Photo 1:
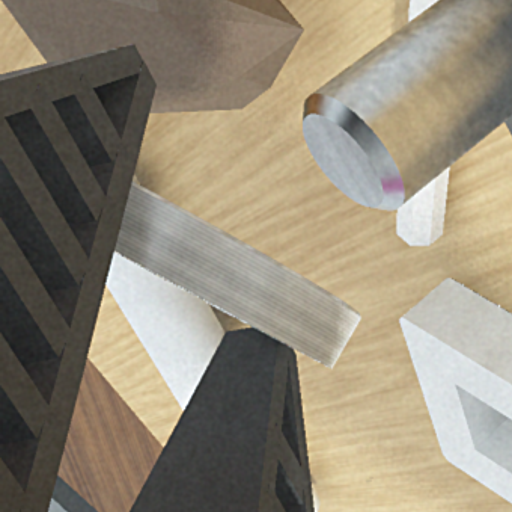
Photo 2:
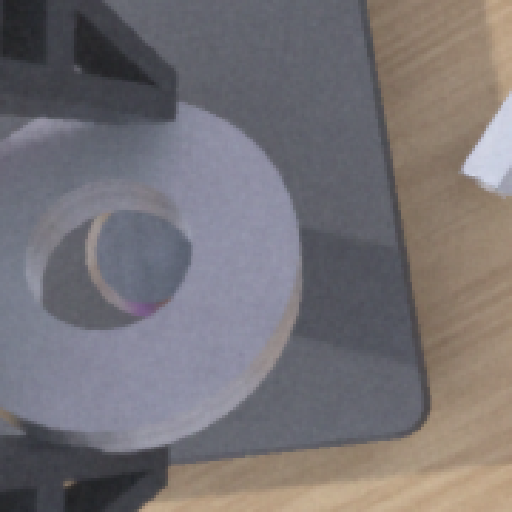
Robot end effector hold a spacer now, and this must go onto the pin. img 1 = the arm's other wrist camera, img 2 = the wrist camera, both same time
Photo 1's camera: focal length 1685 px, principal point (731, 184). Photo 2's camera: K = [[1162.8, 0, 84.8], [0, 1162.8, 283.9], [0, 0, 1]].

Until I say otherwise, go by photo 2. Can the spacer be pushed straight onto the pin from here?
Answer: No. Tilt the spacer's rear end 26 degrees toward the bottom of the picture, pivoting on its leading end. Move the spacer 0.7 mm to the left and 3.1 mm toward the top of the picture. Then slide it straight on.
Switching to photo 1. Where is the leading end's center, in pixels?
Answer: (201, 227)
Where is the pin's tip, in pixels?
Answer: (342, 161)
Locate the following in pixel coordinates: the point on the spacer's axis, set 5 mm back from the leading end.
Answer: (171, 276)
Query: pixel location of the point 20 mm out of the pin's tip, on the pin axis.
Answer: (174, 292)
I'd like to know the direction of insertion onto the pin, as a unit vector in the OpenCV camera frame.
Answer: [0.62, -0.58, 0.53]
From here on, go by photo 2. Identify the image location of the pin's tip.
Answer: (146, 250)
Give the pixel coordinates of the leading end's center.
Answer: (119, 281)
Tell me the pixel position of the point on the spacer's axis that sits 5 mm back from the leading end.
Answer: (108, 255)
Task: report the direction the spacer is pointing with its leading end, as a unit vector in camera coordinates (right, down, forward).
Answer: [0.21, 0.44, 0.87]
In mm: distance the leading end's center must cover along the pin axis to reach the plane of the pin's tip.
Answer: 14.8 mm
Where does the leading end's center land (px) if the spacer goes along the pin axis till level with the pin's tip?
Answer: (153, 281)
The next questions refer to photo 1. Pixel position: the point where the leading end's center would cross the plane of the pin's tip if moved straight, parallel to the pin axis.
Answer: (325, 133)
